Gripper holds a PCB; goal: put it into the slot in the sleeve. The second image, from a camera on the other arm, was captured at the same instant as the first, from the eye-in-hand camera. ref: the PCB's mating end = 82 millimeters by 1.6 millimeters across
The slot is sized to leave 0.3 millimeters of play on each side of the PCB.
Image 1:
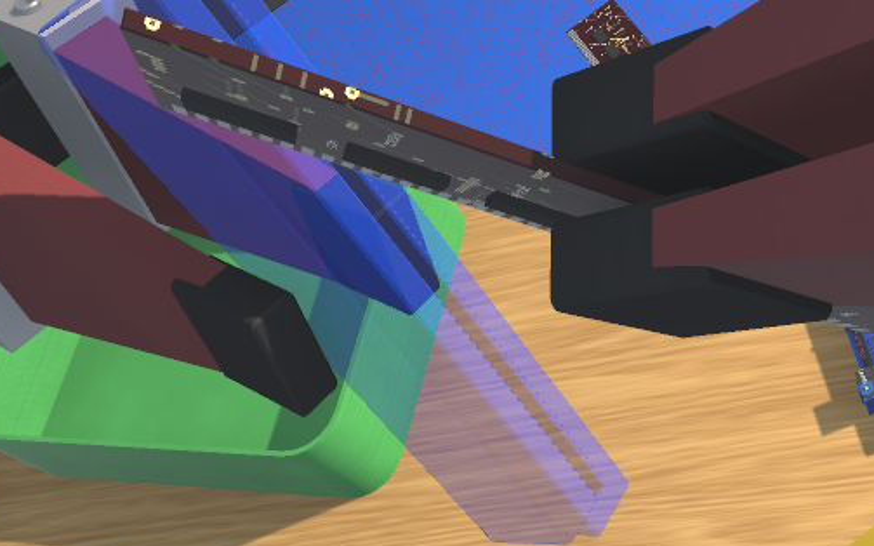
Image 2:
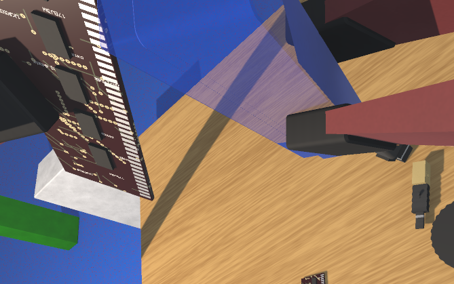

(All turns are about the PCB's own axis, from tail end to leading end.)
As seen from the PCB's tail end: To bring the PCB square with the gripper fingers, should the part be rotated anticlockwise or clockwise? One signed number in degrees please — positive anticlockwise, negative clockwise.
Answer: 12
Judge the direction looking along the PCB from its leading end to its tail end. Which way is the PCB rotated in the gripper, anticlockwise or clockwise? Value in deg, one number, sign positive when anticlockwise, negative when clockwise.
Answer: 12
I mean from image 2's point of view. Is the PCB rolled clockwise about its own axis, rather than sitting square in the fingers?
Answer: no
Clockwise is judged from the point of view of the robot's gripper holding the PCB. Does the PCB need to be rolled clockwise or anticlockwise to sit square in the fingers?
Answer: anticlockwise
